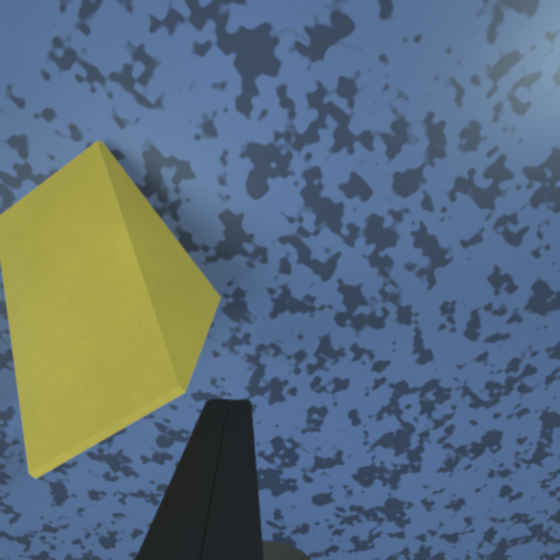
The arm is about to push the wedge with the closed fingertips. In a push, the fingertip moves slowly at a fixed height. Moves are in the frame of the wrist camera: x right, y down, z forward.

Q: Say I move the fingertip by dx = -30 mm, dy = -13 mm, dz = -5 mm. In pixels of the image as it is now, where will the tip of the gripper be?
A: [119, 367]

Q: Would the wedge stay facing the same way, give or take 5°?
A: No
